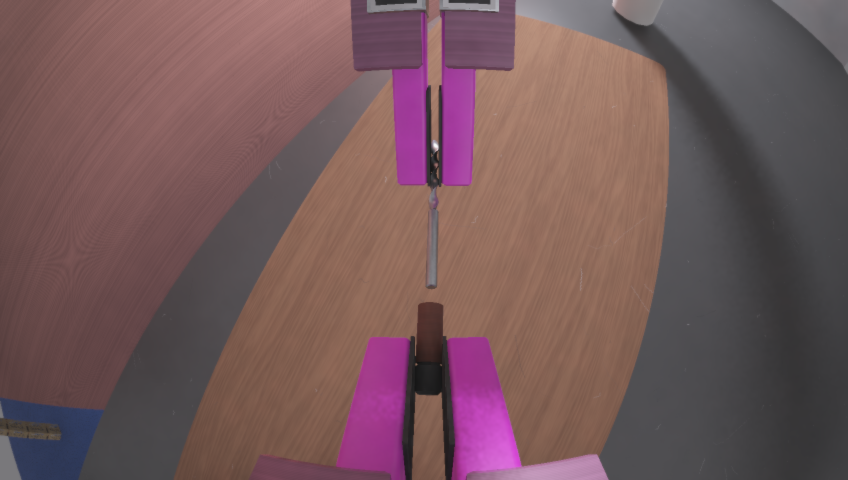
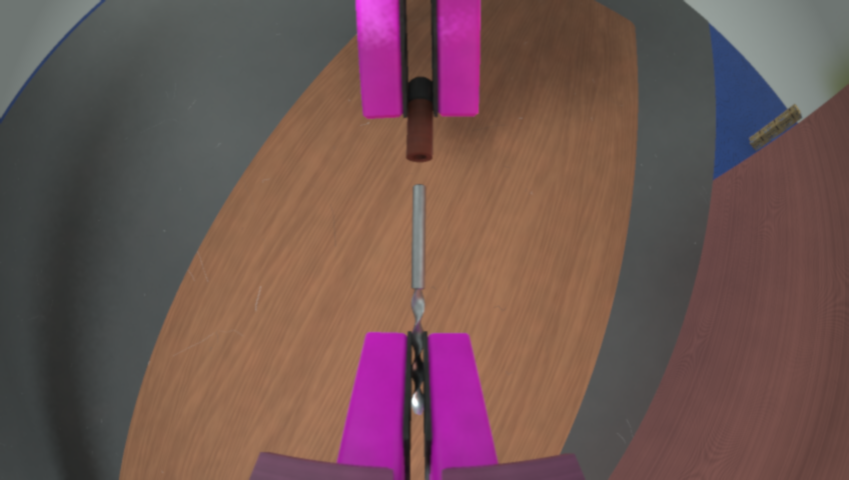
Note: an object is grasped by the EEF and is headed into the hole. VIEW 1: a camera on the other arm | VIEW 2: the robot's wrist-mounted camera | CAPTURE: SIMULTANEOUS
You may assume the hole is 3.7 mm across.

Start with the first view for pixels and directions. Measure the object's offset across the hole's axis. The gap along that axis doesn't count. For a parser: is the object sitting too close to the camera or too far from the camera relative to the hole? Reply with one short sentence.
It is too far from the camera.
